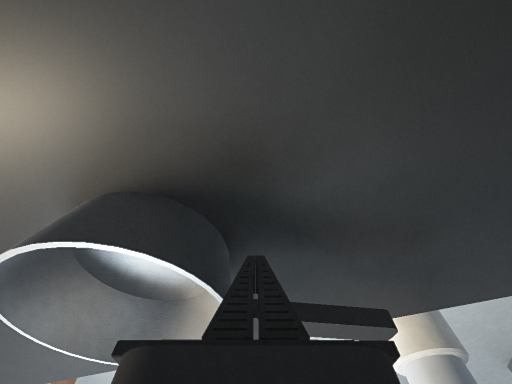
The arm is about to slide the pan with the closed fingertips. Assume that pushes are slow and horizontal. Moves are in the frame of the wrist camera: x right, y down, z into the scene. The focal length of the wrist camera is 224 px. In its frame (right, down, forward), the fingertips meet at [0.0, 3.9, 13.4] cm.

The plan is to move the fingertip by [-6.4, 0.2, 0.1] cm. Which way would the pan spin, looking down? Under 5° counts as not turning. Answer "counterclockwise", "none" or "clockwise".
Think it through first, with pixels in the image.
The push goes from [255, 257] to [150, 259].
In the image, it goes mostly left.
The center of mass is at [151, 276]. Projected to the push's height, it's at [138, 305].
The push's line passes above the center of mass.
Pushing left, above the center of mass, turns it counterclockwise.
Answer: counterclockwise
